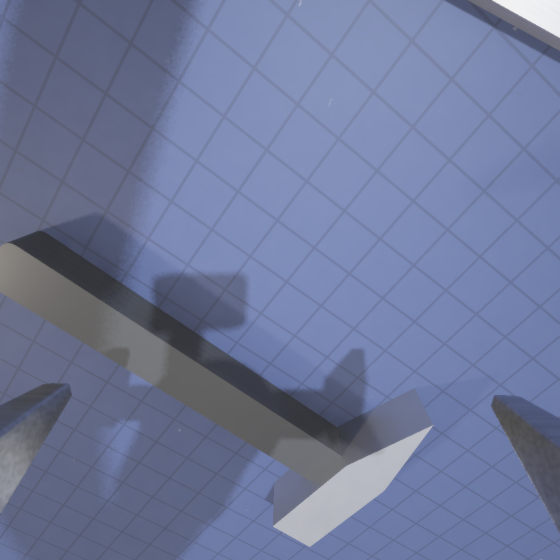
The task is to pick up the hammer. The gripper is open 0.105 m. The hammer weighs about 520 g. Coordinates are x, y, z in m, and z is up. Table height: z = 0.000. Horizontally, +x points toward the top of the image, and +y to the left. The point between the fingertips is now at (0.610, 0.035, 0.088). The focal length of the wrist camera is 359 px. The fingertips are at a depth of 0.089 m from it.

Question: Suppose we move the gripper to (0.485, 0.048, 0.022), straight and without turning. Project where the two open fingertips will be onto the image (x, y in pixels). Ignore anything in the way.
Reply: (164, 495) and (354, 500)

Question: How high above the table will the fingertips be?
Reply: 0.022 m

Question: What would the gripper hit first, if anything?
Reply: The hammer
